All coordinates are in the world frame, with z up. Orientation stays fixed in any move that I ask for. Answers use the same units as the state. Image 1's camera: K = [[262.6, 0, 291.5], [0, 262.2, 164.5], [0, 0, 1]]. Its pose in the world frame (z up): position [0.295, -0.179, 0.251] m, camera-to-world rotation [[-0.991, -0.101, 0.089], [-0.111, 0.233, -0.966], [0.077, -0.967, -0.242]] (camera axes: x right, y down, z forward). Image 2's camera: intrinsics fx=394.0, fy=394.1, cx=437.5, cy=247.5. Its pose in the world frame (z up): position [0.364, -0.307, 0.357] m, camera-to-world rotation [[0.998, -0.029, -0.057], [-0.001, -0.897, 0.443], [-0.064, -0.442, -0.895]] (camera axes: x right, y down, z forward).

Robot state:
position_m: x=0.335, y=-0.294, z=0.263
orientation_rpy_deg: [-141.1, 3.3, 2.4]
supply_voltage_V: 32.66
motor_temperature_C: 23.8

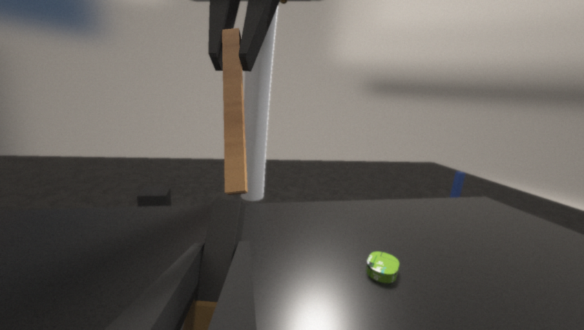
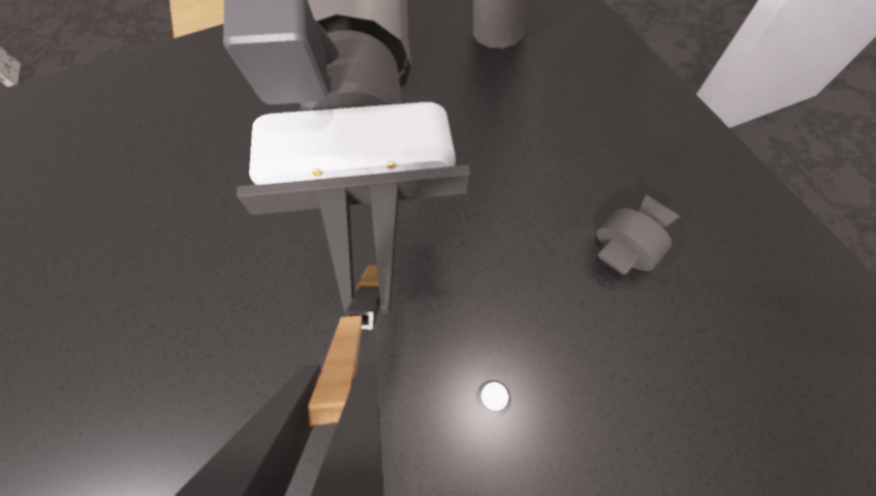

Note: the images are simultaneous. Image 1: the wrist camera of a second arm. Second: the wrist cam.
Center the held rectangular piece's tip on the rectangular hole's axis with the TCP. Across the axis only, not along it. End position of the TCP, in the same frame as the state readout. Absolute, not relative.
x=0.337, y=-0.295, z=0.262
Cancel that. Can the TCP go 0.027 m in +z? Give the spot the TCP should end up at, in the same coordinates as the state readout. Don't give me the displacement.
x=0.335, y=-0.294, z=0.290
